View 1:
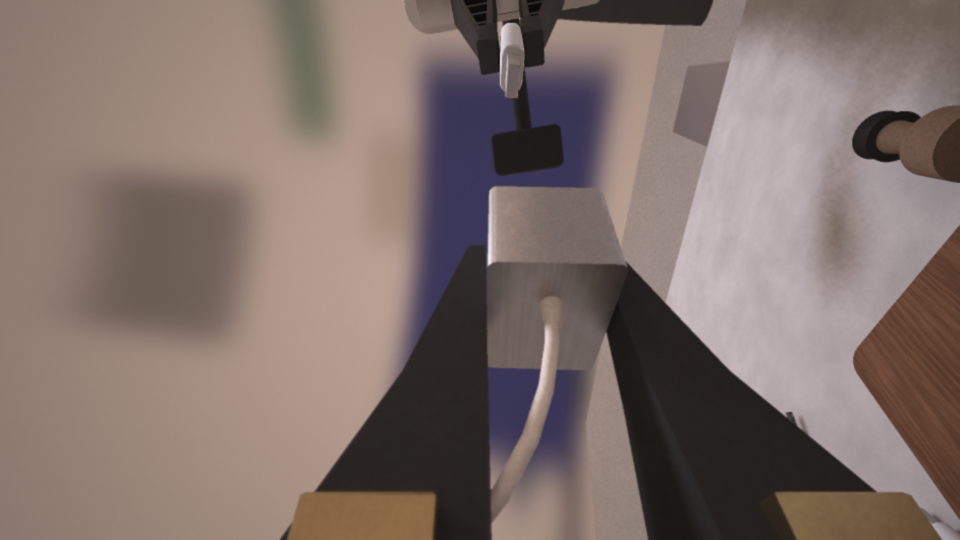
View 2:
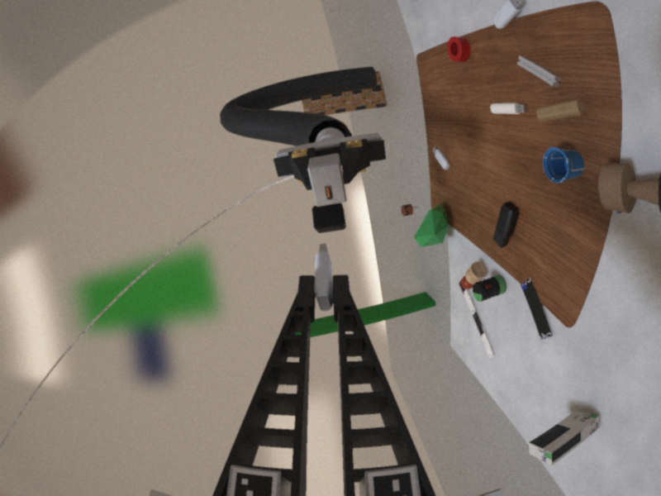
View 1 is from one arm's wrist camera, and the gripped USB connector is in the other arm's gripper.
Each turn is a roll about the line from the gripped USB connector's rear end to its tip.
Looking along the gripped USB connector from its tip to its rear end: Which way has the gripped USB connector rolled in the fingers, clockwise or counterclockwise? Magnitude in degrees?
Clockwise, 11°
